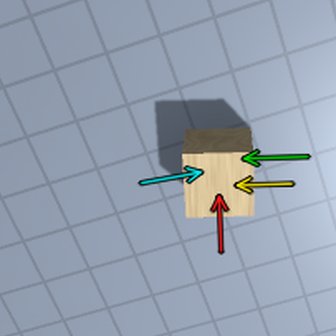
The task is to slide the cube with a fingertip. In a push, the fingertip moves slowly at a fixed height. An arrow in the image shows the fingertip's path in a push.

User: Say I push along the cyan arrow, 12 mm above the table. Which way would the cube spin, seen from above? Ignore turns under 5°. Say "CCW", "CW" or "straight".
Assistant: straight

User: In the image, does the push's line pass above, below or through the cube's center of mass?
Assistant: Through it

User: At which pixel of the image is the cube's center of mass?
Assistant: [219, 171]

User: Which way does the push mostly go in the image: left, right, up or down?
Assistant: right

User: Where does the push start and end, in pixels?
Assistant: From [141, 183] to [200, 172]
